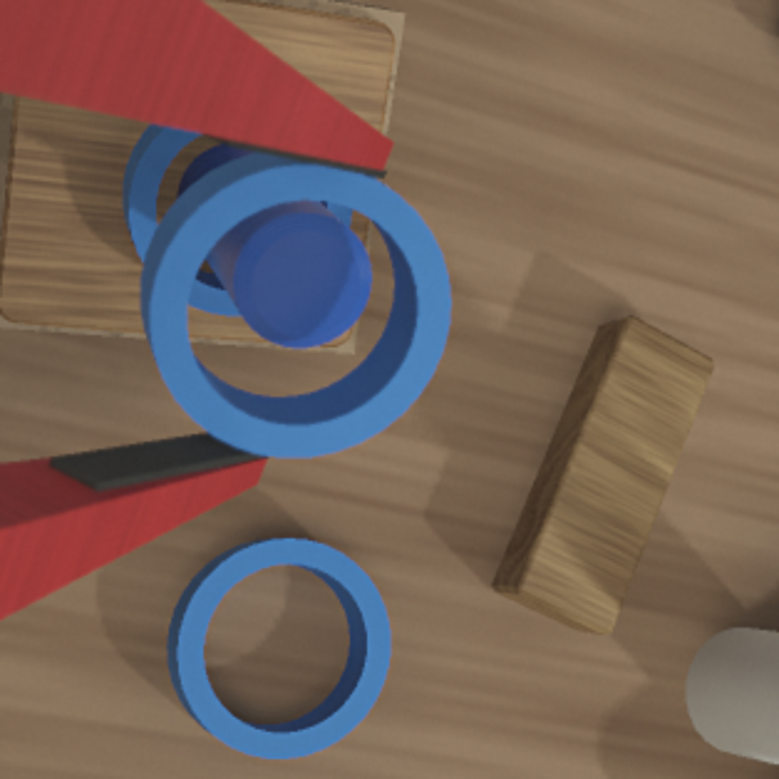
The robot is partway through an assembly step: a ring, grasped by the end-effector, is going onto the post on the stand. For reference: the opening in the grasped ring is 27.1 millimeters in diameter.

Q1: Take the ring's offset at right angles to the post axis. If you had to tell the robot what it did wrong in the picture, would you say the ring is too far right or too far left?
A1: I'd say it's too far left.

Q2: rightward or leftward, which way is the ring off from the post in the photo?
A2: leftward

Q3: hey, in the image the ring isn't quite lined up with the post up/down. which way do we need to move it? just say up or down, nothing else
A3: down

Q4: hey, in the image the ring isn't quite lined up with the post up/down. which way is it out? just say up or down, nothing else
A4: up
